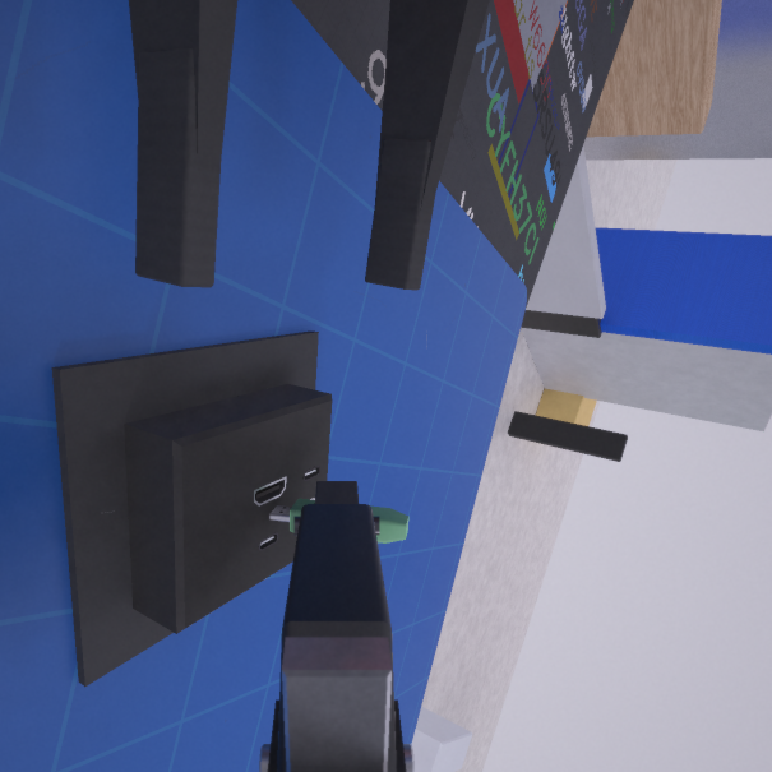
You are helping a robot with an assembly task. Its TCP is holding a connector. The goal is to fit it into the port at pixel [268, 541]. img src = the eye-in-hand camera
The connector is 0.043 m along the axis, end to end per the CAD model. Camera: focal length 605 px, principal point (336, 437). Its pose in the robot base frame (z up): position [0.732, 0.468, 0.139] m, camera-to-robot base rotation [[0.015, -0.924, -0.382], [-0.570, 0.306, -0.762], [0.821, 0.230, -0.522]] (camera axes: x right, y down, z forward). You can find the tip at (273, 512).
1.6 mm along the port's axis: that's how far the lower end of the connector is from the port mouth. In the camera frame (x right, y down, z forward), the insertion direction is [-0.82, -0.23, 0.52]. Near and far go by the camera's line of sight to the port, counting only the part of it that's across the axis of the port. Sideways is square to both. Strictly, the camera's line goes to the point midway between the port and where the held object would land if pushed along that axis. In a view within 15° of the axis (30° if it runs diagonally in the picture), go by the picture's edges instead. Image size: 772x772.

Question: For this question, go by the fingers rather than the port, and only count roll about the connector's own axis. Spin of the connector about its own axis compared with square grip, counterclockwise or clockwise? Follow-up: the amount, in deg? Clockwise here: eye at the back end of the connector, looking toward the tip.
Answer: Clockwise, 7°
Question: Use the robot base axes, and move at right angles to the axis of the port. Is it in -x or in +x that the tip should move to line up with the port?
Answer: -x
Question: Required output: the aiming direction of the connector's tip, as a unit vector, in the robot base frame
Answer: [-0.02, 0.37, -0.93]
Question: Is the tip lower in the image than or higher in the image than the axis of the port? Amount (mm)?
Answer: Higher, 9.2 mm
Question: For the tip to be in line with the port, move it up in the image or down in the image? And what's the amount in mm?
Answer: Down, 9.2 mm
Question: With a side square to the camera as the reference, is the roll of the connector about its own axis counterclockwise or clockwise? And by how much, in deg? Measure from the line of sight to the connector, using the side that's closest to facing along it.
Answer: Counterclockwise, 25°
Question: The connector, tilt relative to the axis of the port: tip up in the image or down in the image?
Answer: Down
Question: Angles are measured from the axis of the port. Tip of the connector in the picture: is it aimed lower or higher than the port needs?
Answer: lower
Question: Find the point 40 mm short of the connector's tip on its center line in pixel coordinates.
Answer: (397, 526)
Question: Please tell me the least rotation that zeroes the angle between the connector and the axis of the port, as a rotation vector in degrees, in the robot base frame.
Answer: [-22, -1, 0]
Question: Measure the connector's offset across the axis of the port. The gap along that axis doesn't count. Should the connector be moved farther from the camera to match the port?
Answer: Yes
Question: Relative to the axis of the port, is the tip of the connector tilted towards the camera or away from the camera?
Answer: Towards
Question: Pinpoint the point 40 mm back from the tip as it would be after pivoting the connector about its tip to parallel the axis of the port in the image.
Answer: (380, 553)
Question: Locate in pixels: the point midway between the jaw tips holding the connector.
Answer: (336, 515)
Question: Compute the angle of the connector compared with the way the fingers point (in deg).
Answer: 77°
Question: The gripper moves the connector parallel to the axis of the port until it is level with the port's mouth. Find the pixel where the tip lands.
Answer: (269, 511)
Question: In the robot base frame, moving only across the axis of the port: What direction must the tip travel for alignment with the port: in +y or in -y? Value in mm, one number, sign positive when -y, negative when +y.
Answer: -0.8
